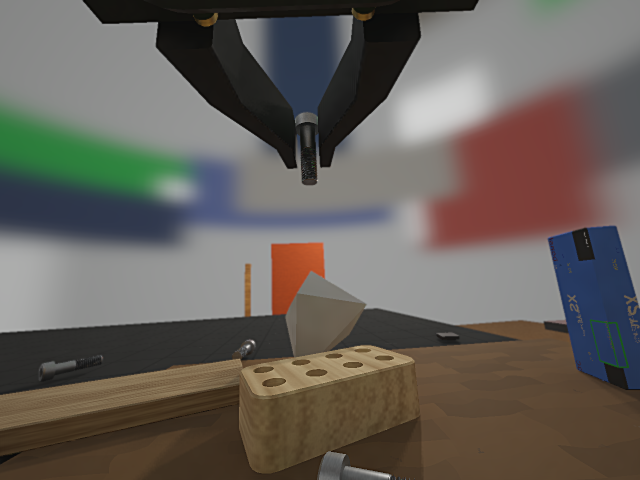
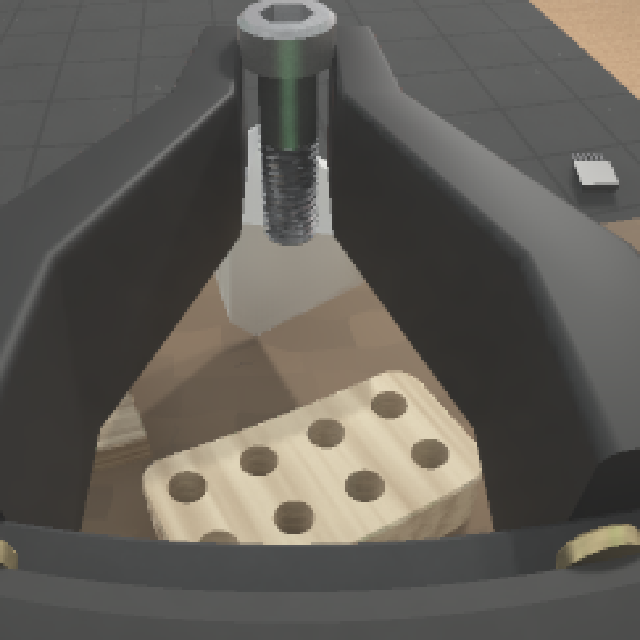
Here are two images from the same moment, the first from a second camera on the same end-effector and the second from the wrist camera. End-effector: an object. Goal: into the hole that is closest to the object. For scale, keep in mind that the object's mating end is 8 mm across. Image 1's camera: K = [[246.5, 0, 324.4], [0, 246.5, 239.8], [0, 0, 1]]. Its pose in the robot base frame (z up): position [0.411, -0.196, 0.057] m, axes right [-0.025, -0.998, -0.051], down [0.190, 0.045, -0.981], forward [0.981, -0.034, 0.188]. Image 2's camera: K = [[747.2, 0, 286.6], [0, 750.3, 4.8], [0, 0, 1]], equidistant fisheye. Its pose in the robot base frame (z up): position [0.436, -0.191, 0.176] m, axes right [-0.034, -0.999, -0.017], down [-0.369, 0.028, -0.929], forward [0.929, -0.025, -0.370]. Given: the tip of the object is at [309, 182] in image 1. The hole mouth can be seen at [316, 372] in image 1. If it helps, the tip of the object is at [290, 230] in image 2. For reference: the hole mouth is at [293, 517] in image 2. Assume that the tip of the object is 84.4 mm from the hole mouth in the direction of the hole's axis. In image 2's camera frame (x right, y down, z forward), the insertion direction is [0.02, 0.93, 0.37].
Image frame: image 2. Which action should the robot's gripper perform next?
It's lined up and straight, so guide it straight in.
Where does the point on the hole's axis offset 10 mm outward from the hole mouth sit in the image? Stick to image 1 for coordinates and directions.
[315, 347]
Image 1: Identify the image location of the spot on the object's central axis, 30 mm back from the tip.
[307, 126]
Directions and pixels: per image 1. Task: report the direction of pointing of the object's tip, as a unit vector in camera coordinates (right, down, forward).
[0.05, 0.98, -0.19]
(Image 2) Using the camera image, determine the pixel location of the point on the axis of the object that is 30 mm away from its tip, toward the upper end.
[287, 42]
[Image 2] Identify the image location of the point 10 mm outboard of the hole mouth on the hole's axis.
[293, 495]
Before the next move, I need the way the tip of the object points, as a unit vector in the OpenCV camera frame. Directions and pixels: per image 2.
[0.02, 0.93, 0.37]
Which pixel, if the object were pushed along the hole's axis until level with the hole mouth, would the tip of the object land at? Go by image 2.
[295, 517]
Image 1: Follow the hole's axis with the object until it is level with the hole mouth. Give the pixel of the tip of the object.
[317, 372]
